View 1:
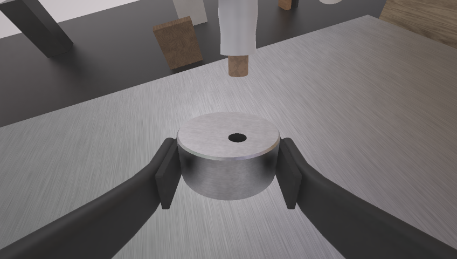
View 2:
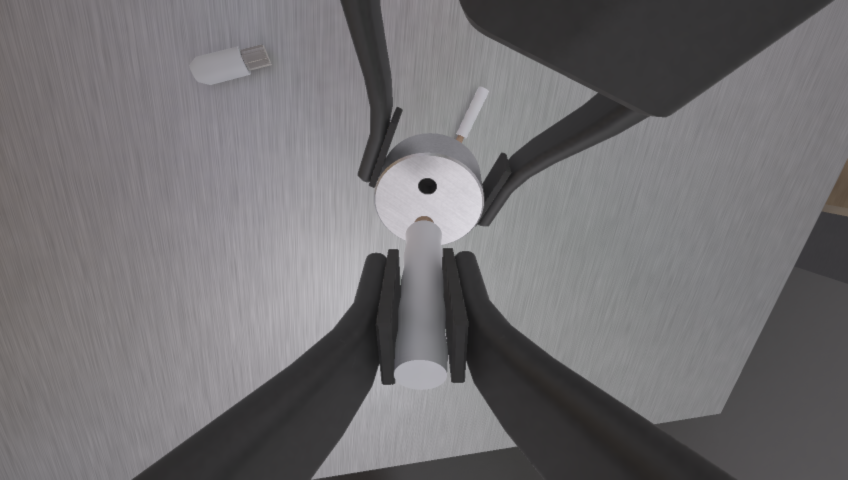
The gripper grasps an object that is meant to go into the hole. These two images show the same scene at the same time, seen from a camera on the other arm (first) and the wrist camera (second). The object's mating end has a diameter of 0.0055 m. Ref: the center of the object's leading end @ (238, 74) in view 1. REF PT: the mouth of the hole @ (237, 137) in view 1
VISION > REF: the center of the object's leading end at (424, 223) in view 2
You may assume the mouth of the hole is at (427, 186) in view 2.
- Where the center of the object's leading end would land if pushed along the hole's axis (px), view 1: (236, 137)
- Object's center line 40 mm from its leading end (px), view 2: (421, 346)
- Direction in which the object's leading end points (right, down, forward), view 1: [0.03, 0.86, 0.50]

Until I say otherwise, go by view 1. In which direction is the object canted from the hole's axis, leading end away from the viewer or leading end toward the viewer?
Away

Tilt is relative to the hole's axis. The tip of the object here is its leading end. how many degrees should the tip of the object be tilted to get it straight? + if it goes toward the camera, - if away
+4.0°

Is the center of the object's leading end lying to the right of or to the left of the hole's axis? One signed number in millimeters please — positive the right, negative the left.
-0.1
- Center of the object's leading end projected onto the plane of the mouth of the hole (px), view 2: (428, 186)

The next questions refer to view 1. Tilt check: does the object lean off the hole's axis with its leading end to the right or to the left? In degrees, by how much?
Right, 1.5°
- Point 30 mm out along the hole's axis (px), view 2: (420, 246)
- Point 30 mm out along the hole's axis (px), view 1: (239, 37)

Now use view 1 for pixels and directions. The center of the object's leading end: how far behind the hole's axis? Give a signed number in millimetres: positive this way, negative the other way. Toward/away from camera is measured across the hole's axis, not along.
-0.2
